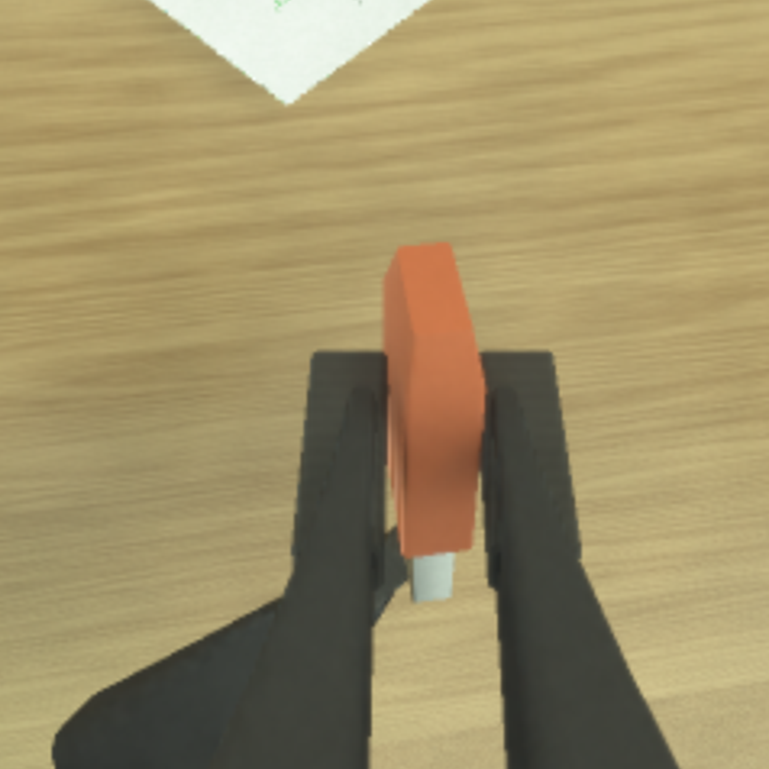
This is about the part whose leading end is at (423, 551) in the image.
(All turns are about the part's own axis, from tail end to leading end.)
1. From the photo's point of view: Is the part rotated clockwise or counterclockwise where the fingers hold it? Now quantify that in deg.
9° counterclockwise

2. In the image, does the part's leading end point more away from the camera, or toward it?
Away
